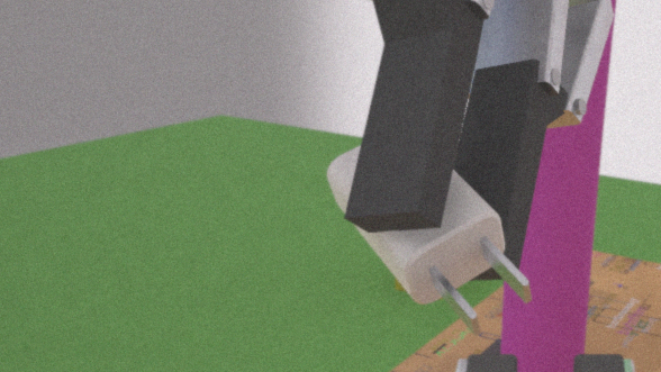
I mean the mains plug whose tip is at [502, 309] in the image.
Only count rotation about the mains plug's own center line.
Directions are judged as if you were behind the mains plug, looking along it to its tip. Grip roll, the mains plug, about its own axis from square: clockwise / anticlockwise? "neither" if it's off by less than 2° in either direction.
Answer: anticlockwise
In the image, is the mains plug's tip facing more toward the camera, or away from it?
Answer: toward
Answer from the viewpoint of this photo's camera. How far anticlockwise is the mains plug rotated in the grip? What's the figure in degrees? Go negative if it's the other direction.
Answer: -27.9
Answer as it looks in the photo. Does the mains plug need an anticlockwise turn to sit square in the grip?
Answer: yes
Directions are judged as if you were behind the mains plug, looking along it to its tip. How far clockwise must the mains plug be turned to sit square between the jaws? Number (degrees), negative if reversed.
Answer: 27.9
